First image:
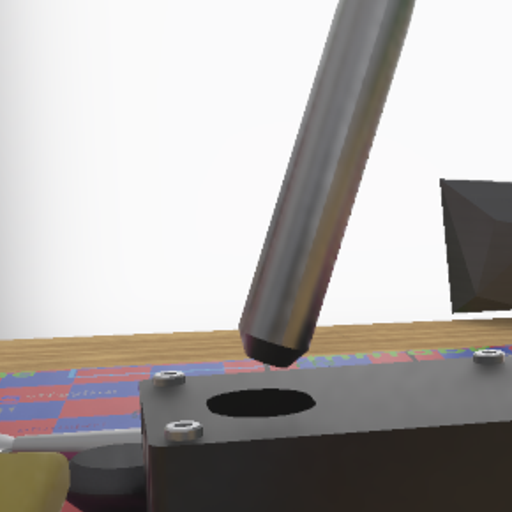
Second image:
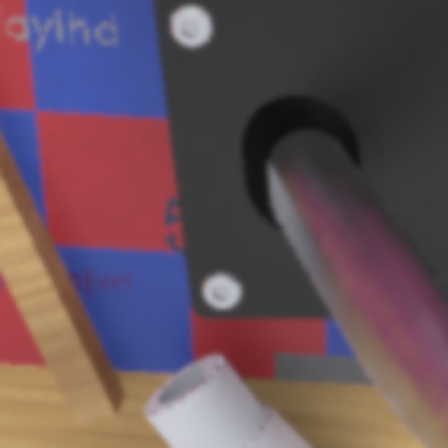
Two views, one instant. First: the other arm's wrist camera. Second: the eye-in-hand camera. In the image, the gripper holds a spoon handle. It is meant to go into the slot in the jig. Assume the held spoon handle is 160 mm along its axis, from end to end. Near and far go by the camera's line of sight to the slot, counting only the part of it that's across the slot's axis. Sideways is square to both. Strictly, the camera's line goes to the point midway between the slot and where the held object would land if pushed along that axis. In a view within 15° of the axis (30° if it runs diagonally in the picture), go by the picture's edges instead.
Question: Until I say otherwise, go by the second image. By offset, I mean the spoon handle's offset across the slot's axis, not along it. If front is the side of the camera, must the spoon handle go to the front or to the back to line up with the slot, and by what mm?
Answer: To the back, 1.6 mm.

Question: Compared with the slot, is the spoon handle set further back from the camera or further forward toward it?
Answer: Further forward

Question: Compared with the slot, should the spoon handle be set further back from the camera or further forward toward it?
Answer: Further back

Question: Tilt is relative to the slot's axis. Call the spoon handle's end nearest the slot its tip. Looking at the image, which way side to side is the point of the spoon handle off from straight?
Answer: Left

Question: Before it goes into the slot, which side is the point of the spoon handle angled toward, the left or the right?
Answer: It's angled toward the left.

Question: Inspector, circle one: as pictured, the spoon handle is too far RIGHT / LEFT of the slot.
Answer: Right

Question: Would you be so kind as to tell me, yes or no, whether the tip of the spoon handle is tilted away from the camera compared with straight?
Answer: Yes
